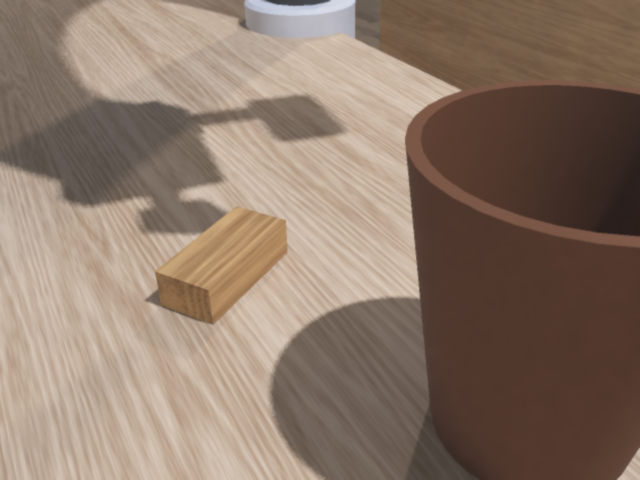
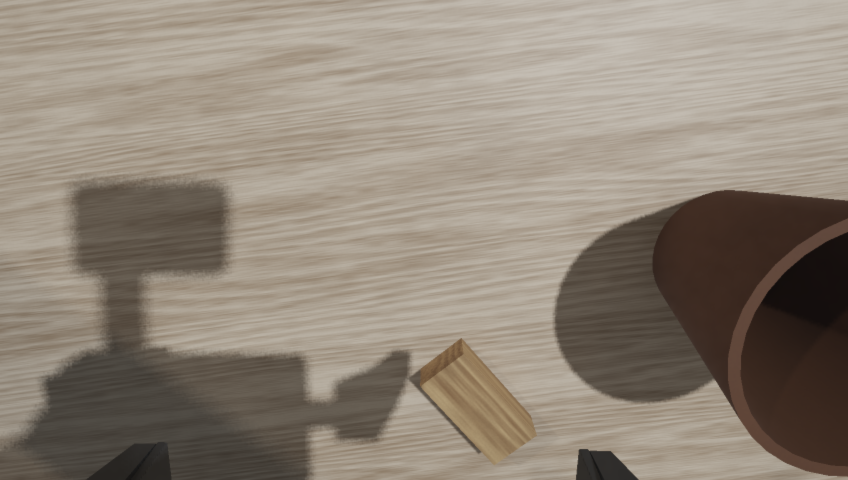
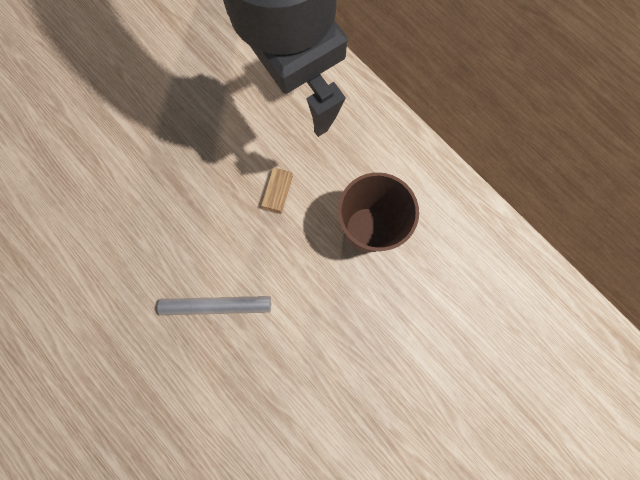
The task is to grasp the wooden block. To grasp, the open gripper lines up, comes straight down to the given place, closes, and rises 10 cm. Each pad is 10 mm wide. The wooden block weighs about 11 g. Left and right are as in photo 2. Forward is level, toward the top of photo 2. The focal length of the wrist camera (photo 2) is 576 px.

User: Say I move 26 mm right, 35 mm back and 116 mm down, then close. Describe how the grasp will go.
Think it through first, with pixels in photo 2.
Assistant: Open fingertips: (357, 357) and (563, 360)
Their height above the table: 7 mm
Way in: clear.
The fingers overlap it by 9 mm from their tips.
They meet a corner or a slope.
That's too steep for friction to hold.
Answer: It slips out as the fingers close.

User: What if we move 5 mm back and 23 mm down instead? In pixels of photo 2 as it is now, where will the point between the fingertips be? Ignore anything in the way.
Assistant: (381, 425)

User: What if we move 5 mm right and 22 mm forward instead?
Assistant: (393, 375)
